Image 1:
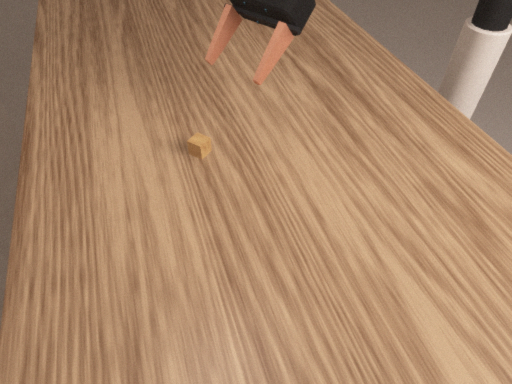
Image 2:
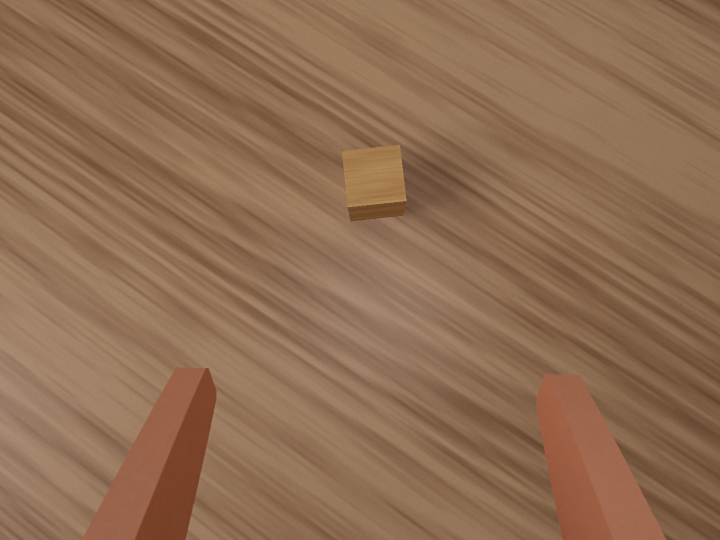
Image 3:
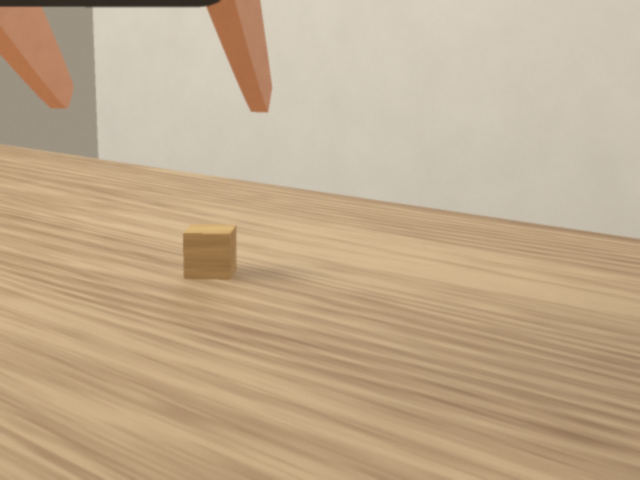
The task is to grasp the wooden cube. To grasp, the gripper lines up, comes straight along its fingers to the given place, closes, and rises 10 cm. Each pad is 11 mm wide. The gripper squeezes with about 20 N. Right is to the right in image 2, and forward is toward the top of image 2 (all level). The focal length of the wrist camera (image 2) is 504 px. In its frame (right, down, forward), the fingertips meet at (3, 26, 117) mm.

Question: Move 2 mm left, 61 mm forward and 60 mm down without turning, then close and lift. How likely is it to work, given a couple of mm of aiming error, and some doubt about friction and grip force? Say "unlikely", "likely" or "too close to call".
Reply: unlikely

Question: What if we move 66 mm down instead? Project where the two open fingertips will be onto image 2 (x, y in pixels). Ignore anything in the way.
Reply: (270, 366) and (480, 370)

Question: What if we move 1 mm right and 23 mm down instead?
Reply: (241, 373) and (515, 378)

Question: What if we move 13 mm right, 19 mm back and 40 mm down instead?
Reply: (293, 433) and (543, 439)

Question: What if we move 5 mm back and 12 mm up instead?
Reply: (194, 410) and (560, 417)

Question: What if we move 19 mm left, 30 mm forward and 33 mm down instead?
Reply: (188, 274) and (436, 277)

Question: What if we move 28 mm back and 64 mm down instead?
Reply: (267, 449) and (484, 454)
